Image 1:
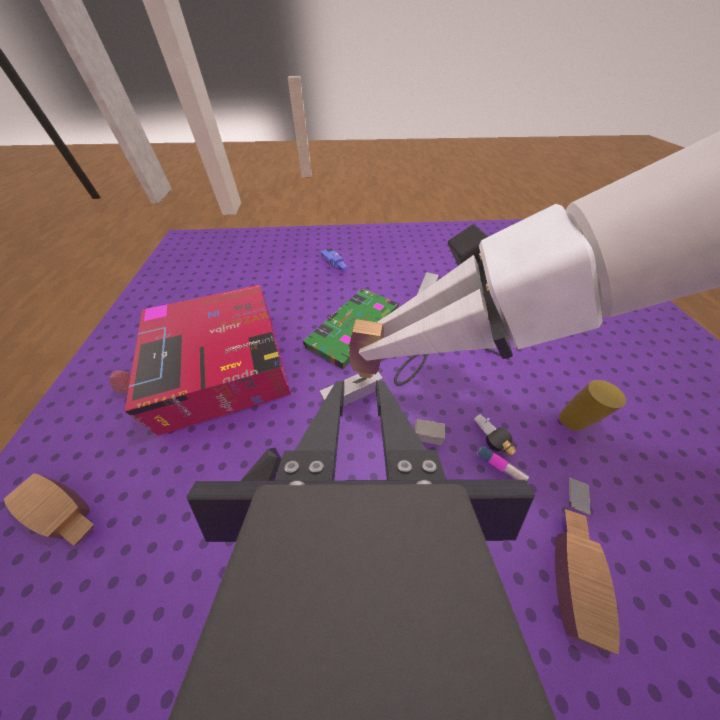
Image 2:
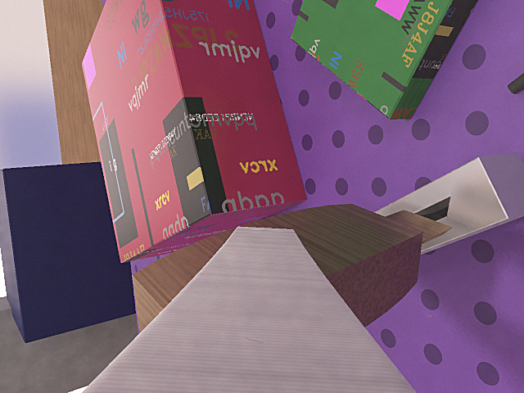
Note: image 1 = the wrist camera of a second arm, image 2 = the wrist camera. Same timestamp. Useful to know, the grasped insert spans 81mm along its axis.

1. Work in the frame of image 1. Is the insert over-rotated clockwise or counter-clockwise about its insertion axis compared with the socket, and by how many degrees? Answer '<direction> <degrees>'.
clockwise 39.2
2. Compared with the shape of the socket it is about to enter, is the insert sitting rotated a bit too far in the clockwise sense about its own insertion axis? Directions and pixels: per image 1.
Yes
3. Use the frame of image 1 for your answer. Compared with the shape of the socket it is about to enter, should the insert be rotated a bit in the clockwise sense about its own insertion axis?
No
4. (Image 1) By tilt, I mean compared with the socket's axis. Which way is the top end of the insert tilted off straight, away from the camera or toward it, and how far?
Toward the camera, 5.7 degrees
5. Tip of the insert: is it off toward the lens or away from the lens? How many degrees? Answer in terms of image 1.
Away from the lens, 5.7°
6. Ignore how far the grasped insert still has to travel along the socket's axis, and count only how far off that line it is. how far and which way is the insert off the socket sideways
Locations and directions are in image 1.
4.7 mm right
